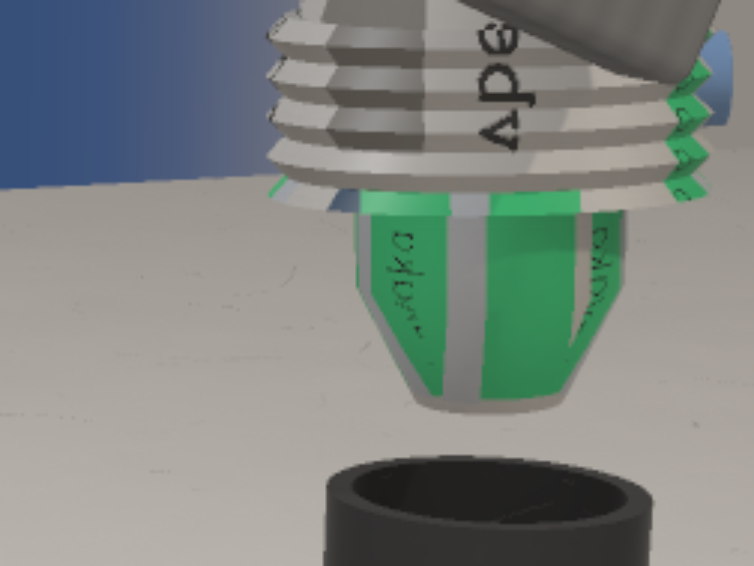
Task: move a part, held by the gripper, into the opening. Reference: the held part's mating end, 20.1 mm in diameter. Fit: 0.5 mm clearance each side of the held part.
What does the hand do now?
Swing the part's tail end 3° right, pivoting on its leading end. Then slide it straight in.
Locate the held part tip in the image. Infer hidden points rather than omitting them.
x=489, y=398
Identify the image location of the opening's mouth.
x=489, y=490
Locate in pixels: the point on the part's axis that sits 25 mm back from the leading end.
x=491, y=61
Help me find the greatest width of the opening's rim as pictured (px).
277 px
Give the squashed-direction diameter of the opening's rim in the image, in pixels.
61 px
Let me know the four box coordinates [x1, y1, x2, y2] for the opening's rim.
[351, 460, 628, 523]
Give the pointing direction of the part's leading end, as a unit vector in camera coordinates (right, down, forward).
[0.01, 0.95, 0.30]
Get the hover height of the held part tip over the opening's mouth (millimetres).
7 mm
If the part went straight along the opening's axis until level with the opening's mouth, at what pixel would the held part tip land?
x=484, y=490
